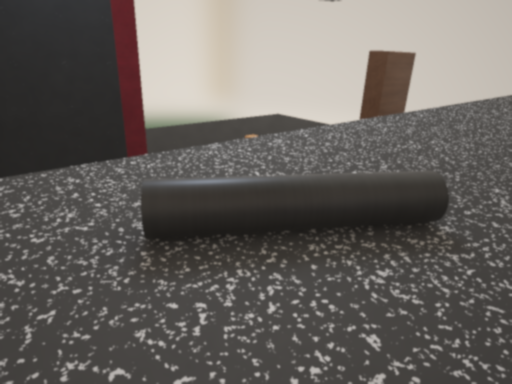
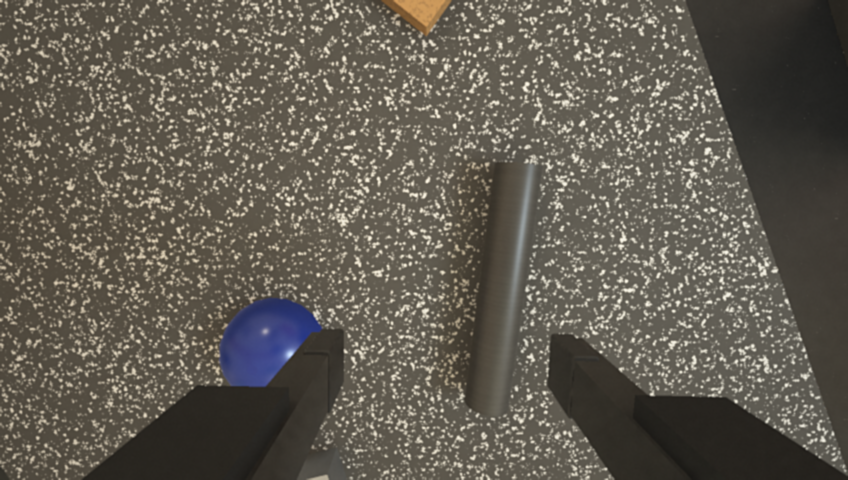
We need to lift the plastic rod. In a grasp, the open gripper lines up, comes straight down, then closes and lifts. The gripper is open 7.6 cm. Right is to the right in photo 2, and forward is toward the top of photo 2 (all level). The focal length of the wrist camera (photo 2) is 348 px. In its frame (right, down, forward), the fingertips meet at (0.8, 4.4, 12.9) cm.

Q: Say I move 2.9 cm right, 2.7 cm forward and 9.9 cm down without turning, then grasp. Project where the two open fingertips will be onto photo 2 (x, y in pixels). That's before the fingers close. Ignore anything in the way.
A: (422, 248) and (540, 251)

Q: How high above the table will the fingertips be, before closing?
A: 1.2 cm

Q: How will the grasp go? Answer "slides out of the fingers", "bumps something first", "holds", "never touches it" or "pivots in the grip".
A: holds

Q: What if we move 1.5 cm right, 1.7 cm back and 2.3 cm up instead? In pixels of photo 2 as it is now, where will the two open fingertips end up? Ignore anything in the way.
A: (377, 440) and (621, 445)

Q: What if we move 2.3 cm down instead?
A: (356, 332) and (529, 336)
